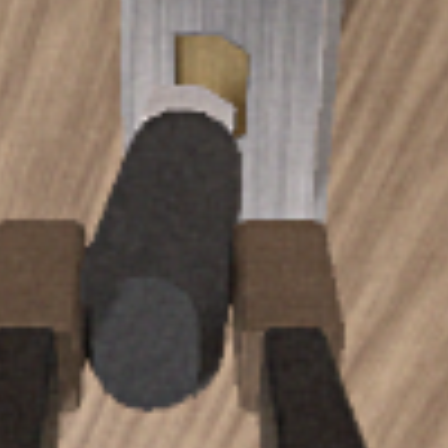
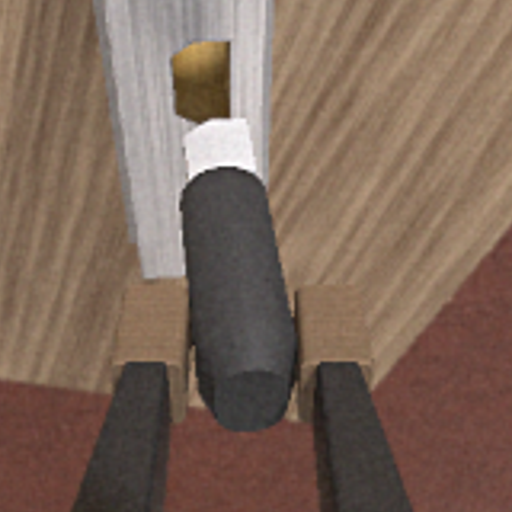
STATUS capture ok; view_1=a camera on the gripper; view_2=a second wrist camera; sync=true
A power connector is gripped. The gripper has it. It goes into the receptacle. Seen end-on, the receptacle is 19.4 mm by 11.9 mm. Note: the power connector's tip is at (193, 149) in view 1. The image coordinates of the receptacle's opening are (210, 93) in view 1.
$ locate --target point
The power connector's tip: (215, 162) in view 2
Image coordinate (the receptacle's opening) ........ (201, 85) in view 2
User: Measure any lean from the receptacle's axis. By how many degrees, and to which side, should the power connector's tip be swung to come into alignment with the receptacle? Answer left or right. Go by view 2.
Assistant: 2 degrees, right
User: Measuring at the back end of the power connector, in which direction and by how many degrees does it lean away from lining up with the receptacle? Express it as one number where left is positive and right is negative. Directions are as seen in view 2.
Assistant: -2°
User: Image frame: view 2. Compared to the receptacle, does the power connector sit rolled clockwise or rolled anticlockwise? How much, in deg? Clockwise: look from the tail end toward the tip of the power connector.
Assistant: 0°
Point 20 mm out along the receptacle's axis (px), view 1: (204, 135)
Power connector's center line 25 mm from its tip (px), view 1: (176, 220)
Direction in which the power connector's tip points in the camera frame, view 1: [0.11, -0.49, 0.86]
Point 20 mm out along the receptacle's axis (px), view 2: (207, 144)
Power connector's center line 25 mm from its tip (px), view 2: (229, 254)
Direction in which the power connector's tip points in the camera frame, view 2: [-0.11, -0.78, 0.61]
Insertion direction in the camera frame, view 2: [-0.09, -0.79, 0.61]
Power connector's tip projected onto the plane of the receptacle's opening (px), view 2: (207, 84)
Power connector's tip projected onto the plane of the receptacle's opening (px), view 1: (203, 93)
